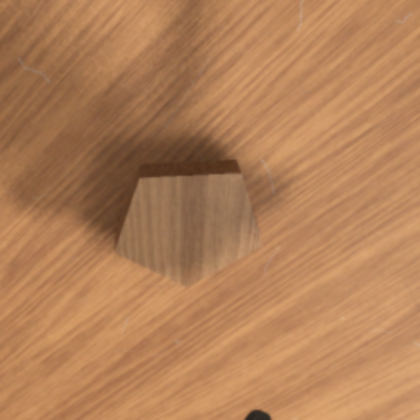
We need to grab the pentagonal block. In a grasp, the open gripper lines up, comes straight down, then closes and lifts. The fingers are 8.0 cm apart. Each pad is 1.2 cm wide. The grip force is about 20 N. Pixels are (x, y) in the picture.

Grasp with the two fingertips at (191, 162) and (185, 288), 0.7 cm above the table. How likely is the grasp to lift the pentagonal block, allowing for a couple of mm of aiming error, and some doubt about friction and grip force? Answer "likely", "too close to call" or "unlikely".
likely
